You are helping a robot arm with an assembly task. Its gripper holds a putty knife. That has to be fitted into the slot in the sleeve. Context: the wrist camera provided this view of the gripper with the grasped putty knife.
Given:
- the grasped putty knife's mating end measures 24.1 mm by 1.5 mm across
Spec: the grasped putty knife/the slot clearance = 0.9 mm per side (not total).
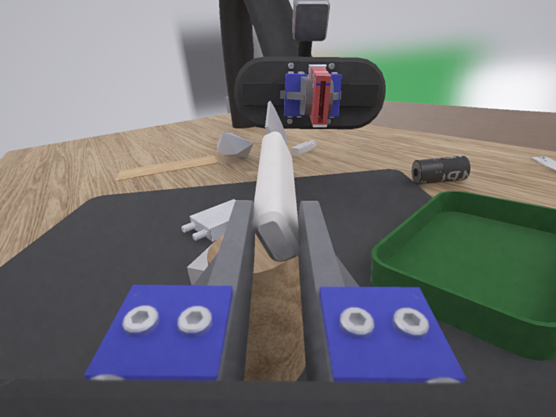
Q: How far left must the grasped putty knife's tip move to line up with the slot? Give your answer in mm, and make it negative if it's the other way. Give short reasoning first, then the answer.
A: Tip at (277, 116), slot at (321, 102)
Gap along the axis ≈ 0.8 mm
Pushed straight in, it lands at (277, 115)
Its miss has a component of 43.6 px left
Scale that way ≈ 1.56 px/mm
Offset = 43.6 / 1.56 = 27.9 mm
Answer: -27.9
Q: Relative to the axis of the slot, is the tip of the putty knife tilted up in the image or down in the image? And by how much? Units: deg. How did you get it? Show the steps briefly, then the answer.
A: Tip at (277, 116)
50 mm back along its center line: (277, 142)
If it were straight, that would be at (277, 142)
The difference has a component of 0.0 px up in the image
At about 1.88 px/mm, that's 0.0 / 1.88 = 0.0 mm
Its rear end leans asin(0.0 / 50) = 0° that way
Answer: 0°
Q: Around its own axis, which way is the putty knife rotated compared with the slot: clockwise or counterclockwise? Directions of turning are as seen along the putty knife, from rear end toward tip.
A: counterclockwise
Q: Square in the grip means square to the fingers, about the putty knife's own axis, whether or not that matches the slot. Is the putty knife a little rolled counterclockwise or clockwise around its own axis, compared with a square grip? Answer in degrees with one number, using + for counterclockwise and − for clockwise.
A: +25
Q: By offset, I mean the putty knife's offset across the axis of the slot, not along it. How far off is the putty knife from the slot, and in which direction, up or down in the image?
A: 8.3 mm down
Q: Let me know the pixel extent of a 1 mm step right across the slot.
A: 1.6
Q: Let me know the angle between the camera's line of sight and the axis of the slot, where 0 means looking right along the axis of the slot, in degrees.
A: 15°
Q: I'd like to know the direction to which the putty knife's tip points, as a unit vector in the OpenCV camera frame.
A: [0.00, -0.52, 0.86]
